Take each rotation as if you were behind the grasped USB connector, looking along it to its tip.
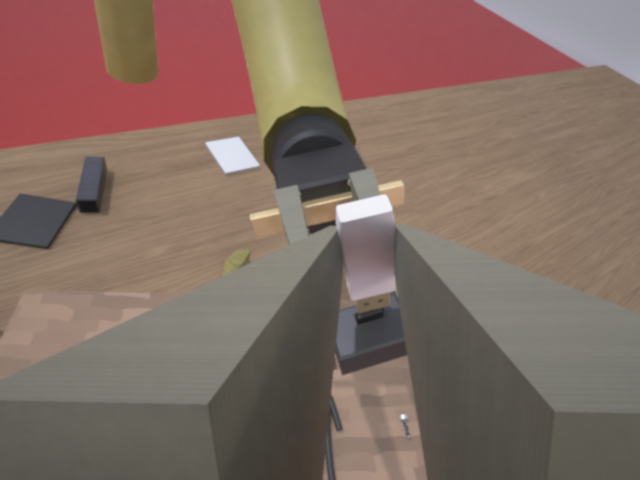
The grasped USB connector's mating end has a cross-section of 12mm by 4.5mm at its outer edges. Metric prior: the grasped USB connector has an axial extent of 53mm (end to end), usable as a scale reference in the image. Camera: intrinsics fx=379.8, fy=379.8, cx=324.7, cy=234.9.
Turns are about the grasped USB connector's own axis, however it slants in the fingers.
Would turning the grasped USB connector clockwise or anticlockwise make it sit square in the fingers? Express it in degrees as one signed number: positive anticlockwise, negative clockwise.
-13.2
